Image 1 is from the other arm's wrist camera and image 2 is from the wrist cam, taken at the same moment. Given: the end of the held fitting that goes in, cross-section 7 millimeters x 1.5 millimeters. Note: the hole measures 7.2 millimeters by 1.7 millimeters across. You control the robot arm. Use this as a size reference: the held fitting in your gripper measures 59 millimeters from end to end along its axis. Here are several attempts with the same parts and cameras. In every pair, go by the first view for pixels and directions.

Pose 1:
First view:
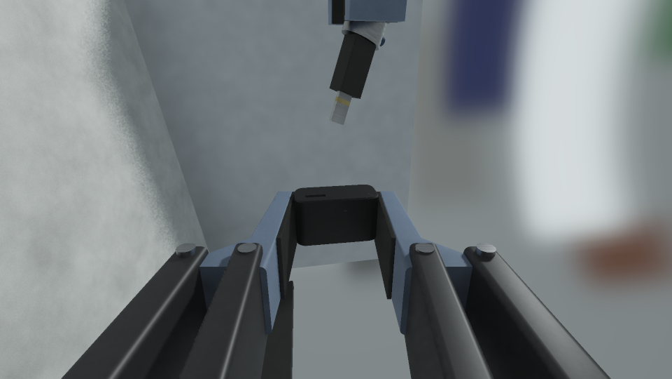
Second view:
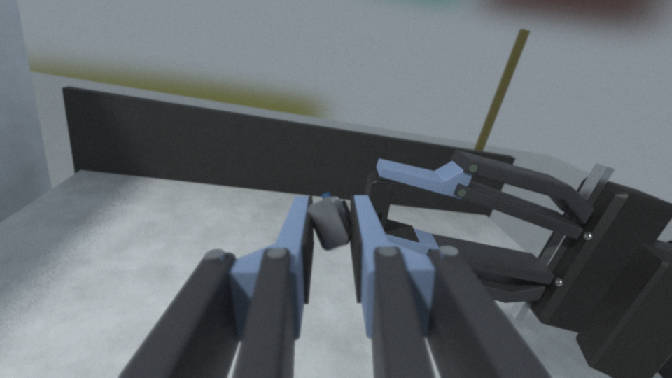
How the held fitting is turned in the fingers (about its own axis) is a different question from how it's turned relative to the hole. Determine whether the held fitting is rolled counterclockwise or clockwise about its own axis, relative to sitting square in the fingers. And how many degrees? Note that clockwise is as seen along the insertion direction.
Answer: counterclockwise, 22.3°
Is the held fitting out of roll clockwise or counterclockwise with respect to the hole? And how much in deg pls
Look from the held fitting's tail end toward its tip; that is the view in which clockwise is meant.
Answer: counterclockwise, 31.1°
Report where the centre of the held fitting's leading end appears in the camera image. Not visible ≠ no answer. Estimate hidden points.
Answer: x=336, y=122
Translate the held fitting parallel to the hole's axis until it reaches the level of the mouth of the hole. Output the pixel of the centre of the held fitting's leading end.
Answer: x=336, y=172

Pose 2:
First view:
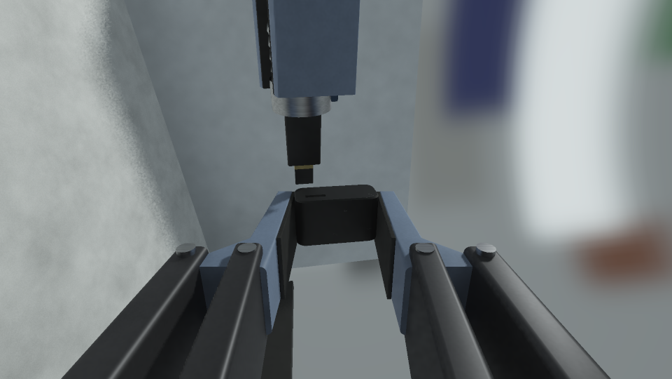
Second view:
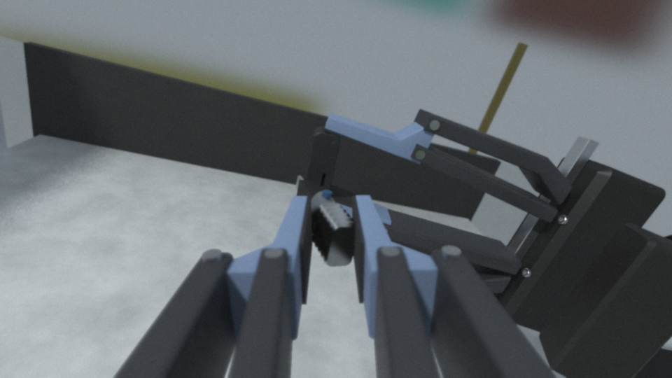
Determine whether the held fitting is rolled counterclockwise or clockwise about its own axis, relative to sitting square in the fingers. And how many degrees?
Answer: clockwise, 12.8°
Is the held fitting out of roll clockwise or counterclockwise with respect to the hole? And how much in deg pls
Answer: counterclockwise, 0.3°
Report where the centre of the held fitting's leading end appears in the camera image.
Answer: x=304, y=182
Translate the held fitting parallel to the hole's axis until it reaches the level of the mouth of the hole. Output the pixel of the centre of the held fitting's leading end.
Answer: x=304, y=183

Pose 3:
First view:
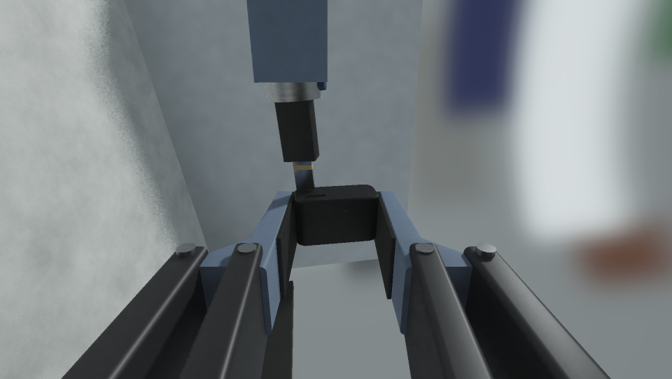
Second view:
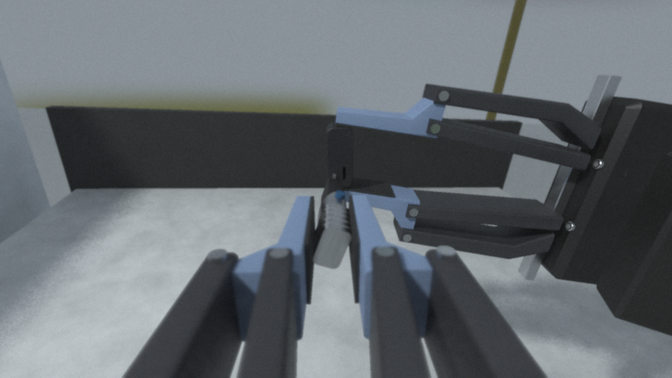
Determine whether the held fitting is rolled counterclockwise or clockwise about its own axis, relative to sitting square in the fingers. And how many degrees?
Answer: clockwise, 19.1°
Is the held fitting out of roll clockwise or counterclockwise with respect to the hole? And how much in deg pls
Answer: clockwise, 19.1°
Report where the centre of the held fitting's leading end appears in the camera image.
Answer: x=305, y=188
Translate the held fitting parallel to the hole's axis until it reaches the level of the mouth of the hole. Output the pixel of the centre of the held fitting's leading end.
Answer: x=305, y=189
